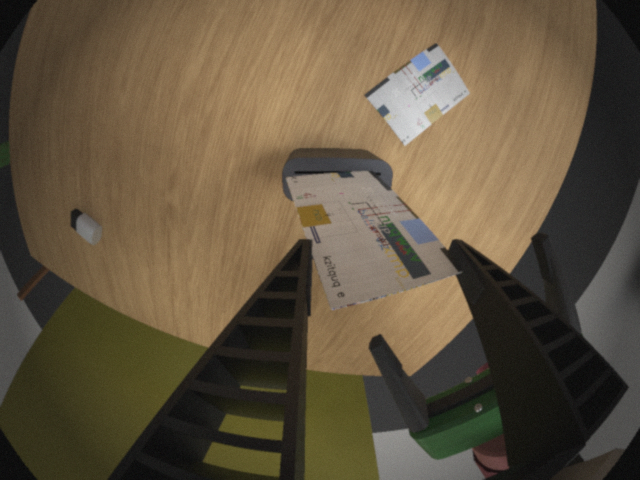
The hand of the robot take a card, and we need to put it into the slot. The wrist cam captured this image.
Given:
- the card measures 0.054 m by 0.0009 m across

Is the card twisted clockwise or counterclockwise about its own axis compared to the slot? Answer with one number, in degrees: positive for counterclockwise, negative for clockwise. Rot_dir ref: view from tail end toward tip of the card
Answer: 1
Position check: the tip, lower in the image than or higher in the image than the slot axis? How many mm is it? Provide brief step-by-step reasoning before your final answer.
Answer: Tip at (331, 173), slot at (338, 172)
Gap along the axis ≈ 7.1 mm
Pushed straight in, it lands at (330, 170)
Its miss has a component of 1.7 px up in the image
Scale that way ≈ 1.54 px/mm
Offset = 1.7 / 1.54 = 1.1 mm
So: 1.1 mm higher
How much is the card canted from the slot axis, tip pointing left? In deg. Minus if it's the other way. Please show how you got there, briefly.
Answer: Tip at (331, 173)
50 mm back along its center line: (366, 223)
If it were straight, that would be at (343, 204)
The difference has a component of 26.1 px right
At about 2.4 px/mm, that's 26.1 / 2.4 = 10.9 mm
Its tail end leans asin(10.9 / 50) = 13° that way, so its tip points left
So: 13
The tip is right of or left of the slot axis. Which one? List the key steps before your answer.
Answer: Tip at (331, 173), slot at (338, 172)
Gap along the axis ≈ 7.1 mm
Pushed straight in, it lands at (330, 170)
Its miss has a component of 8.3 px left
Scale that way ≈ 1.6 px/mm
Offset = 8.3 / 1.6 = 5.2 mm
So: left
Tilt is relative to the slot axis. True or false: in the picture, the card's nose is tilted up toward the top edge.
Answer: True
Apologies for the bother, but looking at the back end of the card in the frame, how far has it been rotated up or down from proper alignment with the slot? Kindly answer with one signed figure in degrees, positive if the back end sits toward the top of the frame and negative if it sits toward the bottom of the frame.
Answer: -11°
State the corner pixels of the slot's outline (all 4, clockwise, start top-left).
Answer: (295, 171), (380, 172), (380, 175), (295, 173)
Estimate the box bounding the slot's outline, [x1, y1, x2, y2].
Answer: [295, 171, 380, 175]
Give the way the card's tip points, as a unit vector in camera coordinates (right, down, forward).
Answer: [-0.26, -0.64, 0.72]
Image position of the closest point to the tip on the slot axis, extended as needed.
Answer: (340, 175)
